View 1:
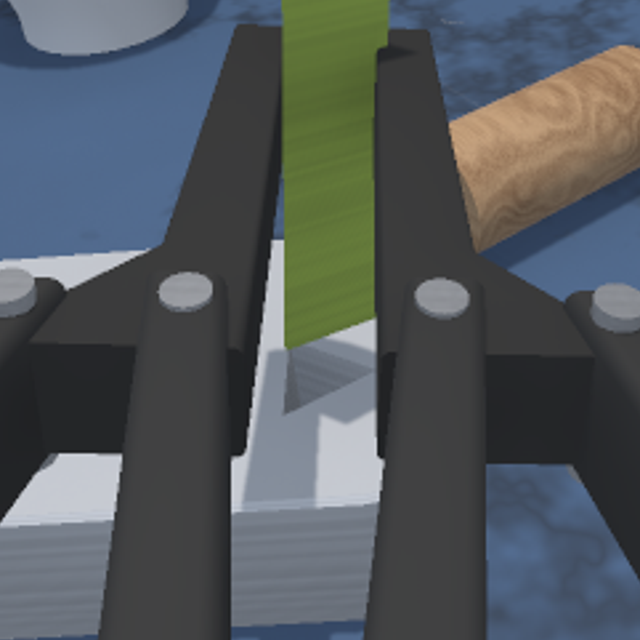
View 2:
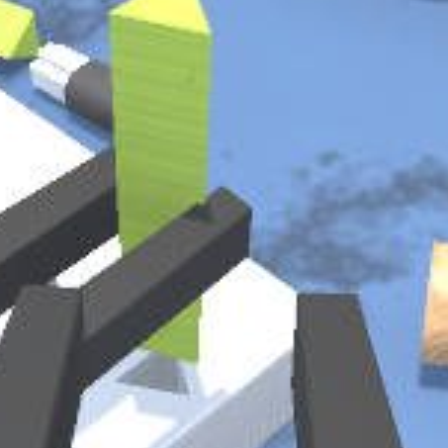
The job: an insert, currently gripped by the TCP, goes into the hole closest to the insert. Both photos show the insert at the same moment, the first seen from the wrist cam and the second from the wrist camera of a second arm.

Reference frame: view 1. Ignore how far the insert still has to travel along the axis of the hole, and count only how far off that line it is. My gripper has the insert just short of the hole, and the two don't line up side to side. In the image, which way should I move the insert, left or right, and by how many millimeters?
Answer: Left, 1.3 mm

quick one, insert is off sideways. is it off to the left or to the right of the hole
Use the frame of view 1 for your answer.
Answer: to the right

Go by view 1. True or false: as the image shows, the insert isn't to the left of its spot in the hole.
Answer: True

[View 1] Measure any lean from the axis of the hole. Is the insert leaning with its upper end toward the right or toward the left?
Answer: Its upper end is leaning toward the right.

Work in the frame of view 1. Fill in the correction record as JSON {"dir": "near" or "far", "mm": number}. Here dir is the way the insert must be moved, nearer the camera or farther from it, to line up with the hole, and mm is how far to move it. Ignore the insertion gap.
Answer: {"dir": "near", "mm": 2.5}
